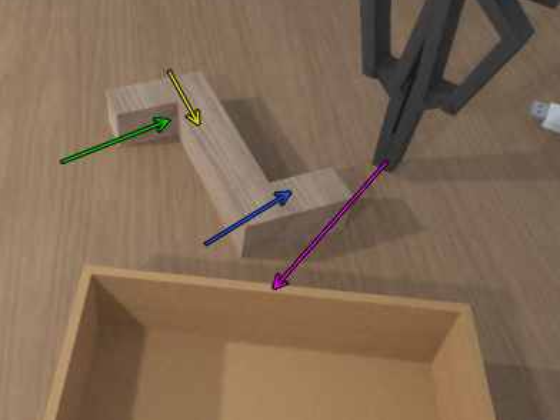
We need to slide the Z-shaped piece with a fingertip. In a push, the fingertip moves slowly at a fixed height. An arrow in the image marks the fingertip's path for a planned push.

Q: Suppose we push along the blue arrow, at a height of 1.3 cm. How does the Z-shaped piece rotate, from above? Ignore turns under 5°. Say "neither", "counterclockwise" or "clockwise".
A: counterclockwise
